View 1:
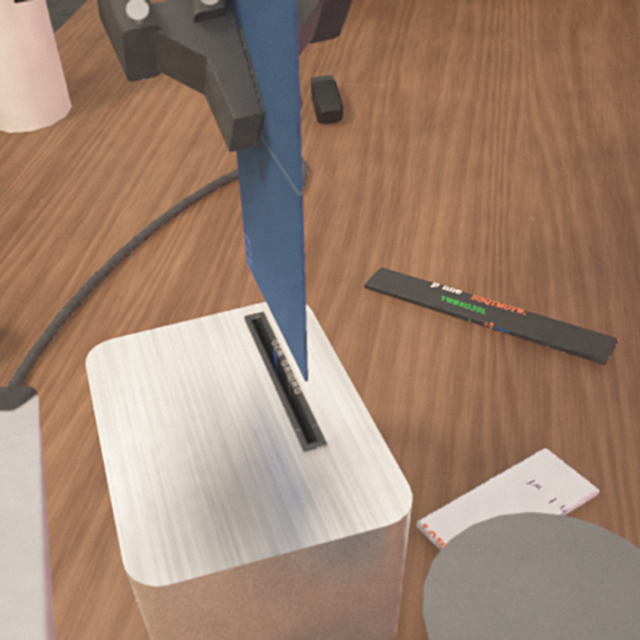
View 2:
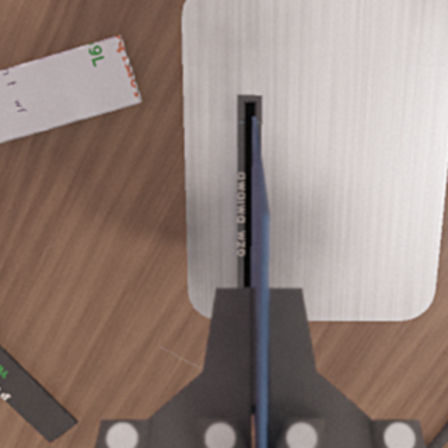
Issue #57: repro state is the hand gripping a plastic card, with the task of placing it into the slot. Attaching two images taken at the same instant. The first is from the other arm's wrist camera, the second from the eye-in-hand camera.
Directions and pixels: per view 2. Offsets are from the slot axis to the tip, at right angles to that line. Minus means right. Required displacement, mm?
0.8 mm

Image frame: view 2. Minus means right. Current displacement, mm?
-0.8 mm

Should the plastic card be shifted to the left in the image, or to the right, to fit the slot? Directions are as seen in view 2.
It should be shifted to the left.
